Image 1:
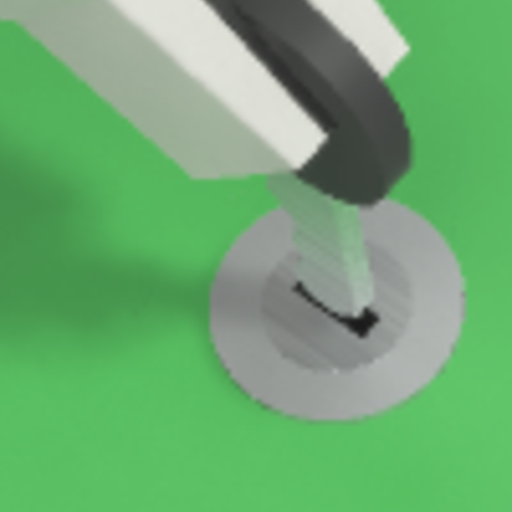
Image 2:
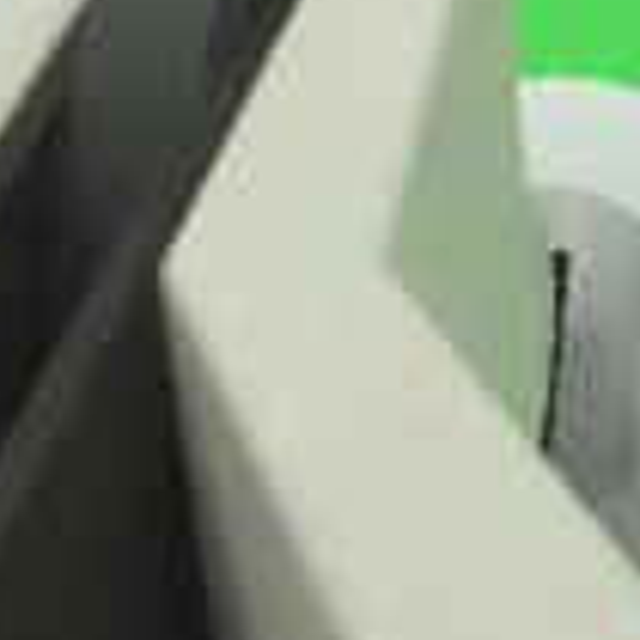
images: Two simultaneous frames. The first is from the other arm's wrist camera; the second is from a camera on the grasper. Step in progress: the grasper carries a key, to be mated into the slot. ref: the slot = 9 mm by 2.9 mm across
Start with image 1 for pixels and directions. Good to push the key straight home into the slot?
Yes. It's lined up and straight, so push it straight in.
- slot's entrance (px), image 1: [336, 303]
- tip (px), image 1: [334, 295]
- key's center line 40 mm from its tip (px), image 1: [281, 73]
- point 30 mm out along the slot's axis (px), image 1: [299, 146]
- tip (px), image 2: [522, 346]
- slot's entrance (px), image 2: [528, 353]
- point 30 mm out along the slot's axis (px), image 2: [355, 204]
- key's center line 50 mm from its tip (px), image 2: [158, 35]
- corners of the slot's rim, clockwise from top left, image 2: [508, 249], [571, 249], [549, 462], [484, 461]
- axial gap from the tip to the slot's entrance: 1.8 mm
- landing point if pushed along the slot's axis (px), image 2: [531, 353]
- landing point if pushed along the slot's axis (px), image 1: [336, 304]
